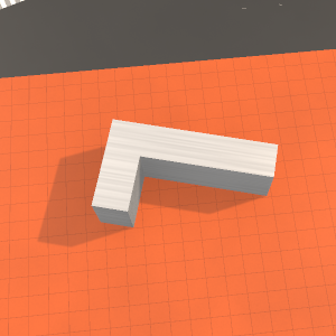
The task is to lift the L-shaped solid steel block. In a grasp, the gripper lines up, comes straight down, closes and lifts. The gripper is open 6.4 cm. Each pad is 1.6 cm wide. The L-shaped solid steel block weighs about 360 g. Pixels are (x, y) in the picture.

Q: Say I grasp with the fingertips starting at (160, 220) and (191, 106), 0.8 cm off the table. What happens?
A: It's held firmly, and lifts cleanly.
